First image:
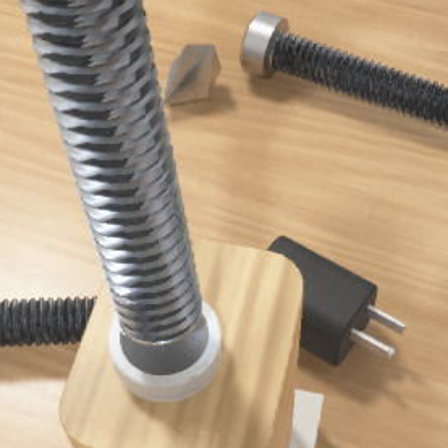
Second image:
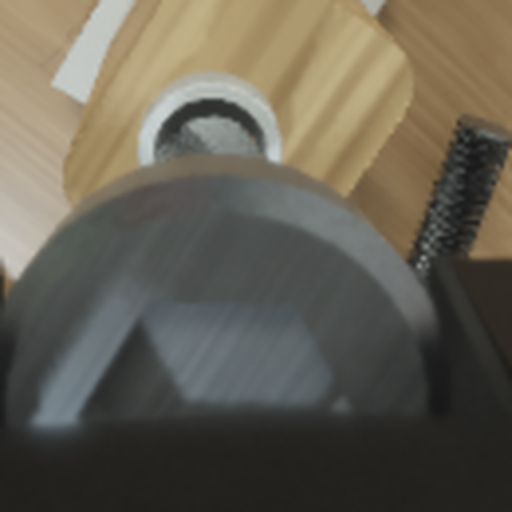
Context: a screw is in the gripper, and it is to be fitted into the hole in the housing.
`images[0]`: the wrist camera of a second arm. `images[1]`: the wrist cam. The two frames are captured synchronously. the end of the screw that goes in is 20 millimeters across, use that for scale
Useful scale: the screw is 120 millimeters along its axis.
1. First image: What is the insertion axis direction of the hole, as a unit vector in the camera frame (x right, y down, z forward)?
[0.00, 0.53, 0.85]
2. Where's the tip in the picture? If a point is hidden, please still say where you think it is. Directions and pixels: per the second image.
(211, 171)
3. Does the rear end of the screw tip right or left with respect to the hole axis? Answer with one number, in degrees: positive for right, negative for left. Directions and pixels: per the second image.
0
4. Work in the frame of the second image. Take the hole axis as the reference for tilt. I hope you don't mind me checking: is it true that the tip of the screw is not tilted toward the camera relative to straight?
Yes
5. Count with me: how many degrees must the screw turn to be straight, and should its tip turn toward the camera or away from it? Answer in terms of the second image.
12 degrees, toward the camera.
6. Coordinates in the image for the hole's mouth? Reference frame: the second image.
(210, 153)
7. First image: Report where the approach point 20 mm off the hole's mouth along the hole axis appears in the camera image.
(155, 291)
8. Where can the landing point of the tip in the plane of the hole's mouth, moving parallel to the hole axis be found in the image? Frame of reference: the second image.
(211, 153)
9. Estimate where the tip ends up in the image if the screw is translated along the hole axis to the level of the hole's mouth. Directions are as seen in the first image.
(164, 335)
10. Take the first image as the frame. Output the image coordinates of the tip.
(160, 314)
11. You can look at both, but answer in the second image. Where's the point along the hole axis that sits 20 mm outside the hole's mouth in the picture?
(211, 191)
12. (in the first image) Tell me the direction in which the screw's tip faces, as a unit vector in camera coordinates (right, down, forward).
[0.08, 0.67, 0.74]
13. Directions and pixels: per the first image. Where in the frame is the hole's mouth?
(164, 335)
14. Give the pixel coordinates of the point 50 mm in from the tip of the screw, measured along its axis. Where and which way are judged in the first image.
(116, 138)
